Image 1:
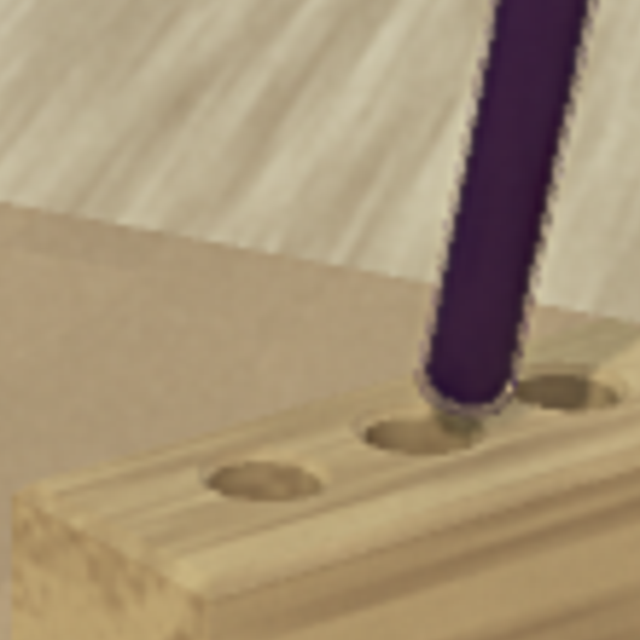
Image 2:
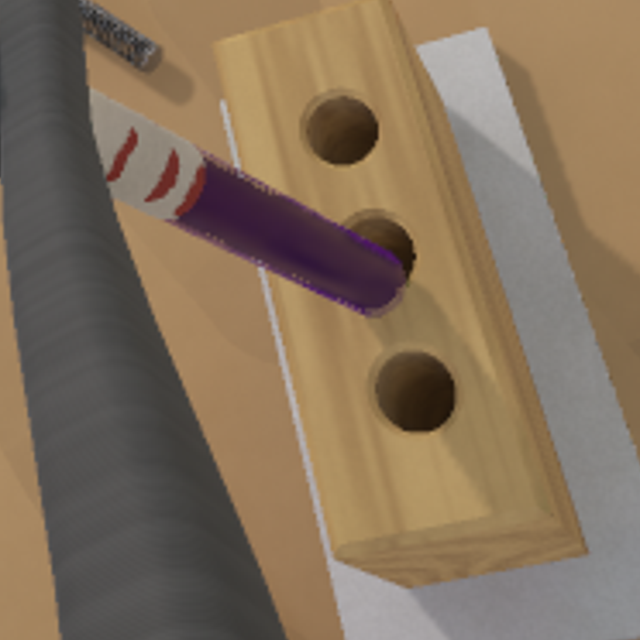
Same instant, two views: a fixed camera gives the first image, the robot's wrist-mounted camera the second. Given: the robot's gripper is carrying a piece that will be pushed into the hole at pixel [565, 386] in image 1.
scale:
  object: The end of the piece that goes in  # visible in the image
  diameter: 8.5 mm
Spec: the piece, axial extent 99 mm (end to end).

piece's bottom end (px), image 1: [463, 391]
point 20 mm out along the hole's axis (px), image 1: [579, 168]
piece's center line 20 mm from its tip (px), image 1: [503, 195]
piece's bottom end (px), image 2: [376, 283]
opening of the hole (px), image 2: [414, 390]
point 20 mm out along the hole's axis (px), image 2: [382, 358]
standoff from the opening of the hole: 2.6 mm
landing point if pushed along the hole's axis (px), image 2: [380, 288]
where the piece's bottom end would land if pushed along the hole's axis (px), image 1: [462, 420]
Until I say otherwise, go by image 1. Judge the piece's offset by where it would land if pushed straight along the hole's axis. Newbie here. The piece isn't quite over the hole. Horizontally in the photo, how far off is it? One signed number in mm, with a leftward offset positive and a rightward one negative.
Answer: +8.6 mm
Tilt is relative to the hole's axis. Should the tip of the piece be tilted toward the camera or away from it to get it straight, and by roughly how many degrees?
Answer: Toward the camera, 12°
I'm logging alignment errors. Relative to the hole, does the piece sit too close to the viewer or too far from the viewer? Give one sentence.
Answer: It sits too close to the viewer.
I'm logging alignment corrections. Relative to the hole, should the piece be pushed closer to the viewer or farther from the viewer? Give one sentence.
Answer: It should be pushed farther from the viewer.
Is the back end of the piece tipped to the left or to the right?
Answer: right
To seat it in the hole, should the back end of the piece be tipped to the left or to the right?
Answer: left
